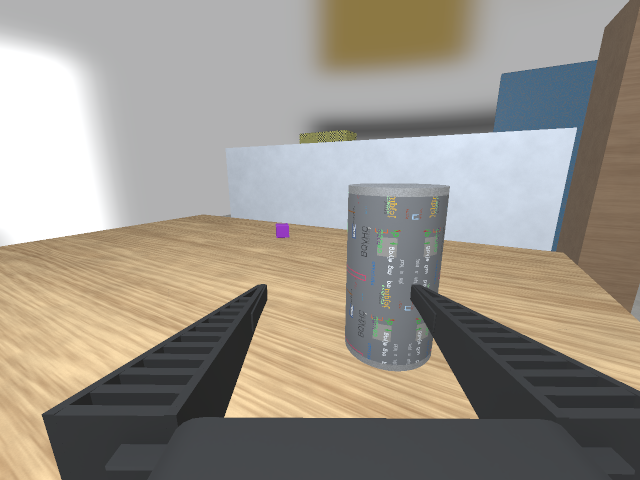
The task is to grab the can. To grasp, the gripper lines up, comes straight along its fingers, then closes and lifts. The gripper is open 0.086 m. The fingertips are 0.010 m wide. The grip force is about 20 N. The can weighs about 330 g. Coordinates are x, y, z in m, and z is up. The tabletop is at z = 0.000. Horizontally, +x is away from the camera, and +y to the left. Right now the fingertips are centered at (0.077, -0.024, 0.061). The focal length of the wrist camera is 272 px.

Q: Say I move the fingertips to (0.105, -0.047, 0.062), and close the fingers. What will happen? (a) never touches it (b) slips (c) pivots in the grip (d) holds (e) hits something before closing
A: e

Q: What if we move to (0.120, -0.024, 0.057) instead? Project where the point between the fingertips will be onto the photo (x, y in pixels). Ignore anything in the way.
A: (335, 272)

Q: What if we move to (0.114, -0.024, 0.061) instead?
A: (335, 270)

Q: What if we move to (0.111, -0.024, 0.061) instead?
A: (335, 271)

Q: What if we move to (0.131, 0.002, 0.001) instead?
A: (302, 330)
